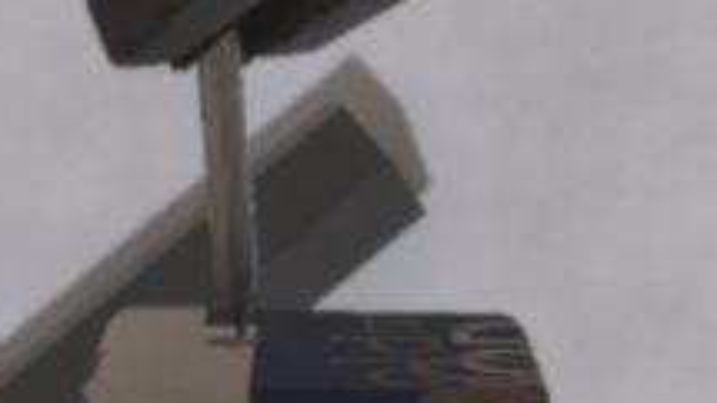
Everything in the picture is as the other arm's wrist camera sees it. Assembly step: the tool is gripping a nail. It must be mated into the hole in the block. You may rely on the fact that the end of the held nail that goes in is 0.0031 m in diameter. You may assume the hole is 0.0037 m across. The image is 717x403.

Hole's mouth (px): (231, 341)
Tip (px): (241, 336)
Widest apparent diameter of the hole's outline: 54 px
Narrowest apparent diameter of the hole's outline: 11 px
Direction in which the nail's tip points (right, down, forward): [0.07, 0.95, 0.30]

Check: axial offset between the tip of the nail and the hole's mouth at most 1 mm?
Yes
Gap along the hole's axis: 0.2 mm
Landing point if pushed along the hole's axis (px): (241, 338)

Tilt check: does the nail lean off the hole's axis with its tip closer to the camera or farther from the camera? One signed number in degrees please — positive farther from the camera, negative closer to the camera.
4

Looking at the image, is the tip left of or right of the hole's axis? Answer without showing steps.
Right

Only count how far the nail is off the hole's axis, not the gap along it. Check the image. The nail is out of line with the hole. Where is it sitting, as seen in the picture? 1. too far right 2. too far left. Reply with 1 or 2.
1

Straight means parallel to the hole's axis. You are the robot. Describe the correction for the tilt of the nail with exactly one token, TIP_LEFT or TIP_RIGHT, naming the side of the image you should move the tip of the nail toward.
TIP_LEFT

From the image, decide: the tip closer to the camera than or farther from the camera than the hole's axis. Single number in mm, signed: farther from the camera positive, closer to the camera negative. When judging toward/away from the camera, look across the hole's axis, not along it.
1.0
